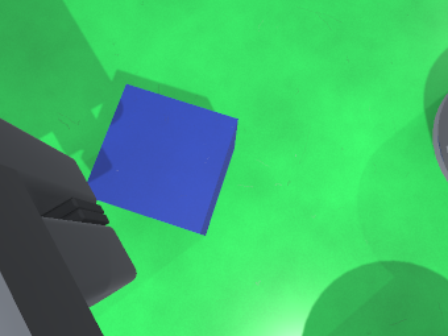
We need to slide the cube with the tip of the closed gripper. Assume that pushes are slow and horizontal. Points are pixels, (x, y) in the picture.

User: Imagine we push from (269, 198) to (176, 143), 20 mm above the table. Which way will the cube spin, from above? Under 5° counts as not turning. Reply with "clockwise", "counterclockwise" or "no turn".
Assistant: counterclockwise
